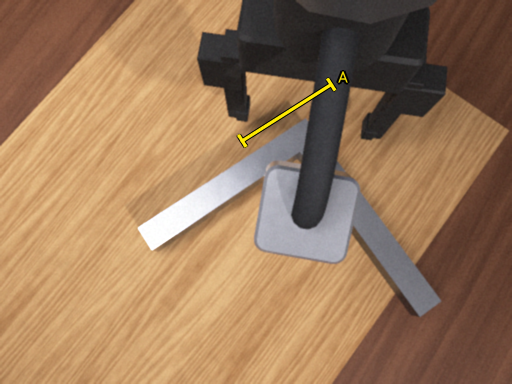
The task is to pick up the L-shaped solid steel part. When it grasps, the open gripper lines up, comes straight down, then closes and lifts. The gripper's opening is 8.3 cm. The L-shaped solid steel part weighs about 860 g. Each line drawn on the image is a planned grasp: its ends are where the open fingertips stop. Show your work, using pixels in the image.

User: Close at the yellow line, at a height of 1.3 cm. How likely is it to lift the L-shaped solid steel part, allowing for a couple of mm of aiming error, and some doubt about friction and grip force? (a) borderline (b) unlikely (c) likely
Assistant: Open fingertips: [242, 140] and [331, 84]
Way in: clear.
Between the pads: nothing. They close 0.7 cm to the side of it.
Answer: b
